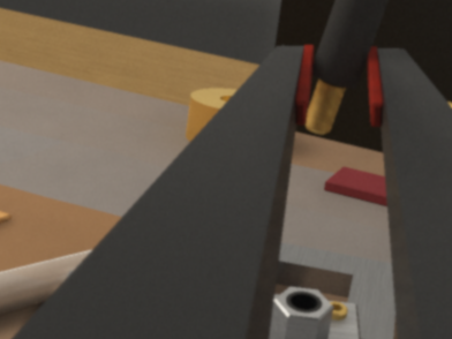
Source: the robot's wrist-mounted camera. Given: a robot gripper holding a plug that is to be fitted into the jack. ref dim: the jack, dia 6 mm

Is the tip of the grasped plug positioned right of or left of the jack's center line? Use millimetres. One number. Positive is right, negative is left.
-3.3
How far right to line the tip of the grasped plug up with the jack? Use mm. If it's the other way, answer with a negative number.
3.3
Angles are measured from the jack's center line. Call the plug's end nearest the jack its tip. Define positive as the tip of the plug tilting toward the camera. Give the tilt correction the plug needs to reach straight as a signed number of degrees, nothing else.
-5
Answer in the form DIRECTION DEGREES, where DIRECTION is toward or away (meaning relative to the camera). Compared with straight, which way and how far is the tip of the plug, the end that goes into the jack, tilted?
toward 5
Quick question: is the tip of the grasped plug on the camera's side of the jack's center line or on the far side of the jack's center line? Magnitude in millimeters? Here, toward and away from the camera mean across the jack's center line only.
3.2 mm to the camera's side
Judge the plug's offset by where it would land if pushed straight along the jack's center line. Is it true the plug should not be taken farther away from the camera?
No
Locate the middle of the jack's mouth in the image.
(304, 301)
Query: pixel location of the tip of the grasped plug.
(315, 130)
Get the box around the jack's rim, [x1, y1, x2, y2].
[290, 293, 317, 310]
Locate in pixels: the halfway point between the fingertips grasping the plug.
(340, 55)
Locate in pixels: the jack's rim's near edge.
(302, 309)
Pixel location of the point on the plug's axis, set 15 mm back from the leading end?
(340, 60)
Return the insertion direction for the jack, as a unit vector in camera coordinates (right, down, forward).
[-0.16, 0.96, 0.24]
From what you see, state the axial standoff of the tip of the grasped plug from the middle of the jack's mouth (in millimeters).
40.3
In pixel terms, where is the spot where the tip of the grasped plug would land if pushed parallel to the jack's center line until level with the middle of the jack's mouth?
(287, 308)
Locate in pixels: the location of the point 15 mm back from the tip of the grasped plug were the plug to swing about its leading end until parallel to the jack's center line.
(327, 58)
